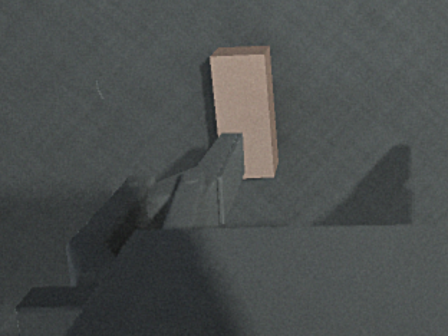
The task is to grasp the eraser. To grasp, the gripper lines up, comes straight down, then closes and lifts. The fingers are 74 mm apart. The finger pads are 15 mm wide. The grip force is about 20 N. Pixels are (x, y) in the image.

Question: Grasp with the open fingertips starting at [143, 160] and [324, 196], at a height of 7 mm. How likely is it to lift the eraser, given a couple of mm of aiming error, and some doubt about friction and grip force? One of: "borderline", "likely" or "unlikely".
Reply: borderline
